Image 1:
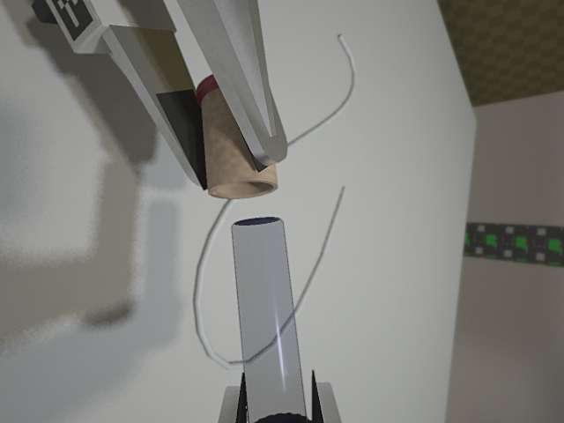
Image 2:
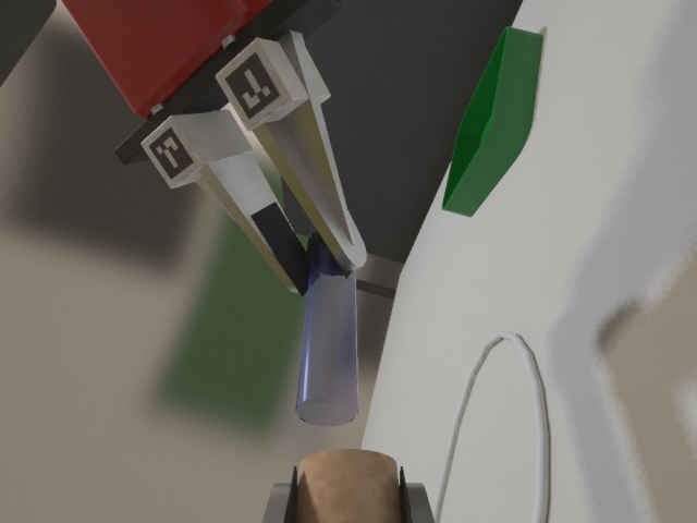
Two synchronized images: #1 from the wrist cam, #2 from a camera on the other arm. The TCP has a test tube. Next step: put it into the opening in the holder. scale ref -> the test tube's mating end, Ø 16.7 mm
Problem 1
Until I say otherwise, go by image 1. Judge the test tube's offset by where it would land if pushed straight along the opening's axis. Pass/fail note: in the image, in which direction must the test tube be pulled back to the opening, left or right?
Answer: Left
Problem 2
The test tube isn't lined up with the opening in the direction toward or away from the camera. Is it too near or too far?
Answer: Too near
